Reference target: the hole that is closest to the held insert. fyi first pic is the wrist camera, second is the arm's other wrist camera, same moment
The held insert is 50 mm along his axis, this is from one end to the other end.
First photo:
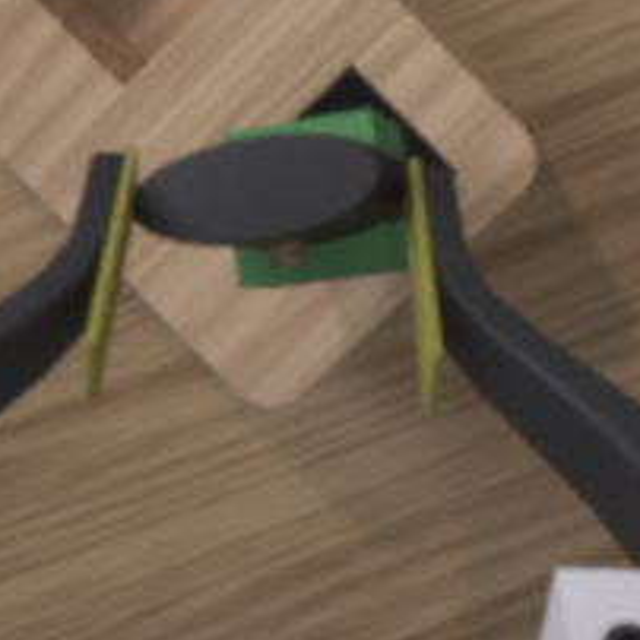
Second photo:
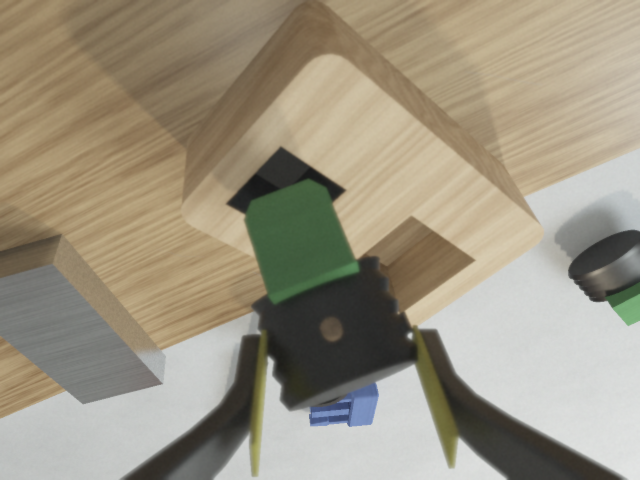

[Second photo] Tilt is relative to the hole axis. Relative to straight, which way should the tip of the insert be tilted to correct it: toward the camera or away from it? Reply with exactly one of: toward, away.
away
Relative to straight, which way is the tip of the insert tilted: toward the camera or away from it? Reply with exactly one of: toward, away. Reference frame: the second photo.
toward
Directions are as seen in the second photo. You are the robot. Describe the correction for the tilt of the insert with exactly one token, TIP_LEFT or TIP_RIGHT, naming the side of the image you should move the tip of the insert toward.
TIP_RIGHT
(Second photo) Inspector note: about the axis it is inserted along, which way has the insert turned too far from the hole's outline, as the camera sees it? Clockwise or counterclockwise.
clockwise
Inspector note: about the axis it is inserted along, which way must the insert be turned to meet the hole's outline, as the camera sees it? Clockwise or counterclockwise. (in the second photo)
counterclockwise
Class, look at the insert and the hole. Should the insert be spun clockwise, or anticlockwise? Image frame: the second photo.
anticlockwise
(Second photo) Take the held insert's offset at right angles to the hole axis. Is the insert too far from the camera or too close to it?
Too close to the camera, by 4.2 mm.
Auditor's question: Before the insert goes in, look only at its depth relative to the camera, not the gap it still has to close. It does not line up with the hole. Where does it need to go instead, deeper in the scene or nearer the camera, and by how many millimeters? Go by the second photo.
Deeper in the scene, 4.2 mm
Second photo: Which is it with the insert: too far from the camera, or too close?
Too close to the camera, 4.2 mm.
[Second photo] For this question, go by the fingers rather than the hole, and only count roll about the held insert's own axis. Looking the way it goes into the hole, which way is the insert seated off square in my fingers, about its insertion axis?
Counterclockwise
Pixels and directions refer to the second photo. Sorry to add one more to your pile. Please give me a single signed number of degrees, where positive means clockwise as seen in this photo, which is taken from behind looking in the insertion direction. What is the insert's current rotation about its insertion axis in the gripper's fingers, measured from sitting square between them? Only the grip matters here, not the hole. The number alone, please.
-10
